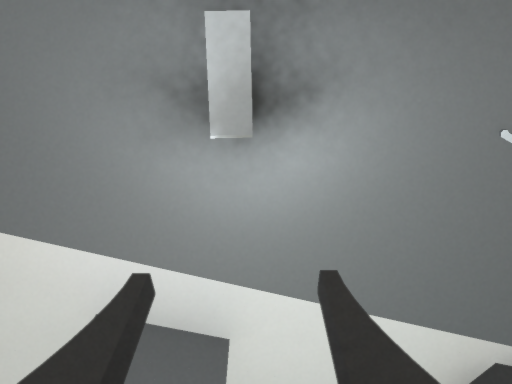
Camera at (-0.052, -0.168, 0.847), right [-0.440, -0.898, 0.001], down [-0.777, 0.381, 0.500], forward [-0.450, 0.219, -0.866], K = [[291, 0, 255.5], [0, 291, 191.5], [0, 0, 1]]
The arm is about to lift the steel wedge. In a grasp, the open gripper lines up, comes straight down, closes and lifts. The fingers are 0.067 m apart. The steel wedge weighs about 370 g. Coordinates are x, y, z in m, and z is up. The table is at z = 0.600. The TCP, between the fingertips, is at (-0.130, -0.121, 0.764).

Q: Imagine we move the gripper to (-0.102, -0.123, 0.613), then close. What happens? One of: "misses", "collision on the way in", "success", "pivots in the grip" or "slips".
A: success

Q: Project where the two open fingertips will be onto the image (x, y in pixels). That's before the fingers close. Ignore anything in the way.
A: (191, 116) and (274, 115)

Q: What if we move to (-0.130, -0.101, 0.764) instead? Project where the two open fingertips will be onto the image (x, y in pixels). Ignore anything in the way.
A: (114, 297) and (273, 295)

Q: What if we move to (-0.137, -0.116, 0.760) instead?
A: (156, 290) and (312, 287)

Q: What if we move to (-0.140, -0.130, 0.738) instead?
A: (195, 250) and (332, 248)

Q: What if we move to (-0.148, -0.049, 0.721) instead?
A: (95, 285) and (204, 284)
